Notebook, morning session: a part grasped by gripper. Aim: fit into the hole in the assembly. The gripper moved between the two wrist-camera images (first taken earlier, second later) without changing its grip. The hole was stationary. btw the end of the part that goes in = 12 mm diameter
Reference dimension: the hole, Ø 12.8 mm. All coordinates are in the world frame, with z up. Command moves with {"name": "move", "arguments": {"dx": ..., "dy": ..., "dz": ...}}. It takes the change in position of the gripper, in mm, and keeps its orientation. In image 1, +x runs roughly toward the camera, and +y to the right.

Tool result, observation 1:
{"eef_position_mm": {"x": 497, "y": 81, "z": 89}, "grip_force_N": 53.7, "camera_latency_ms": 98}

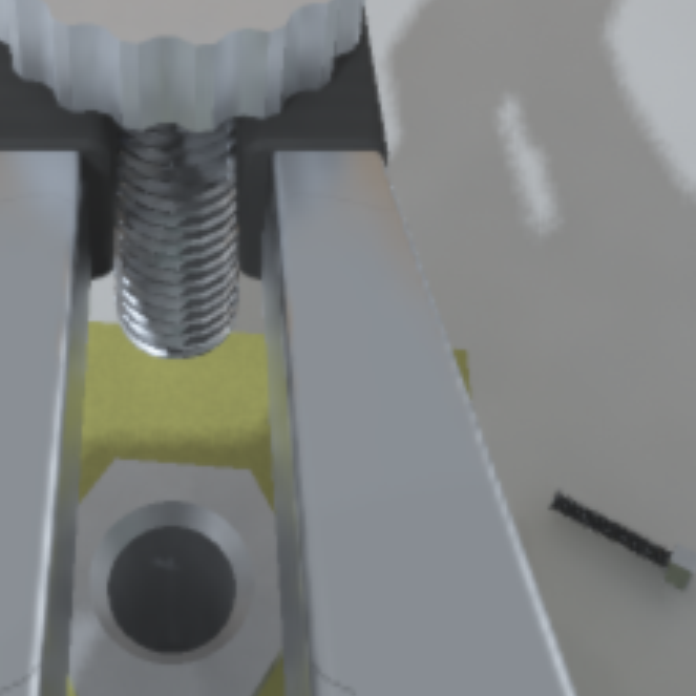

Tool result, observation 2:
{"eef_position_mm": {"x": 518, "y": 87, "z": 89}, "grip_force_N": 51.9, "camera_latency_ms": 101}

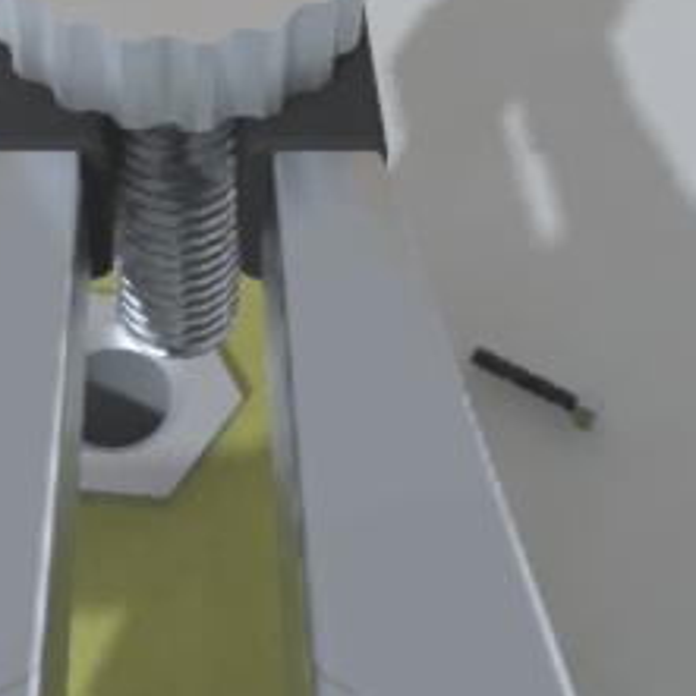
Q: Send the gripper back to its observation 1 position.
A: {"name": "move", "arguments": {"dx": -21, "dy": -6, "dz": 0}}
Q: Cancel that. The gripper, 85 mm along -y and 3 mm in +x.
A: {"name": "move", "arguments": {"dx": 3, "dy": -85, "dz": 0}}
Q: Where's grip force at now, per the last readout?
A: 51.9 N
